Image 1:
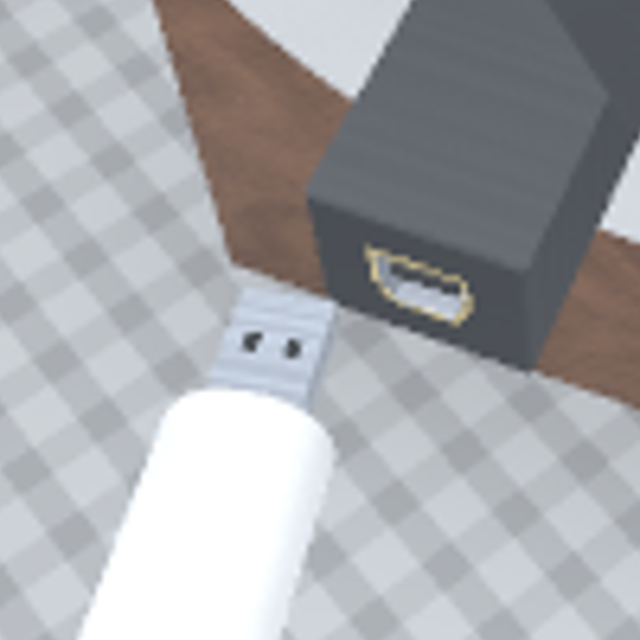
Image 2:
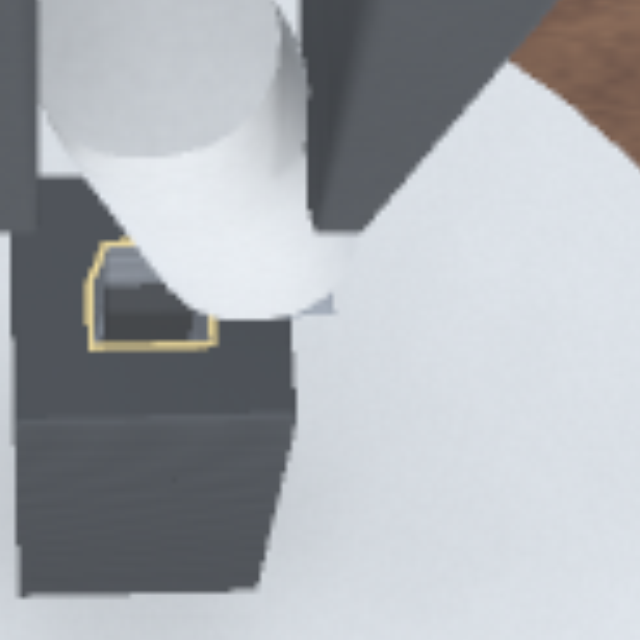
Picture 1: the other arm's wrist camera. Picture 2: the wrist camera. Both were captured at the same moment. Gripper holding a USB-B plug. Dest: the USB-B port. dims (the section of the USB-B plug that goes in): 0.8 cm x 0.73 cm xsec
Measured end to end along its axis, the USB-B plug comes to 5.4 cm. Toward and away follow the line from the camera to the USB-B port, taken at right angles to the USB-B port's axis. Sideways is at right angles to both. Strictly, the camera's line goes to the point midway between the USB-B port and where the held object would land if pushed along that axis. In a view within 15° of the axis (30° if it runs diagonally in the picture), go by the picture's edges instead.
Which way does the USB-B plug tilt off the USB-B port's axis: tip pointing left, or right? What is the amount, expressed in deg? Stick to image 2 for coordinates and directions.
Right, 9.7 deg
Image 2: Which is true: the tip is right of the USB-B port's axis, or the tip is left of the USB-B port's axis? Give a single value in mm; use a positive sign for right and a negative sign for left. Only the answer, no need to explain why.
9
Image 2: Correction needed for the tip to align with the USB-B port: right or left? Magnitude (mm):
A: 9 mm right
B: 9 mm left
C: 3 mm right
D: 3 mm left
B
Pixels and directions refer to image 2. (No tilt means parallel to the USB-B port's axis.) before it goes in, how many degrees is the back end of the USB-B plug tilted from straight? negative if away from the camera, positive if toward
+13.0°
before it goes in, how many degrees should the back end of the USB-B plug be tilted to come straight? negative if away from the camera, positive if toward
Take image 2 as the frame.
-13.0°
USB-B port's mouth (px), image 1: (420, 288)
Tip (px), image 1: (292, 319)
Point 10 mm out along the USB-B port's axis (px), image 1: (371, 385)
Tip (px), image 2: (275, 267)
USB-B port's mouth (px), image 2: (149, 293)
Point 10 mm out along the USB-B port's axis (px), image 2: (154, 236)
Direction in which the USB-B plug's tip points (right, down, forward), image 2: [0.21, 0.23, 0.95]
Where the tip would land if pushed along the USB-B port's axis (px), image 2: (267, 308)
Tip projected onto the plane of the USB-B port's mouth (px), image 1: (330, 249)
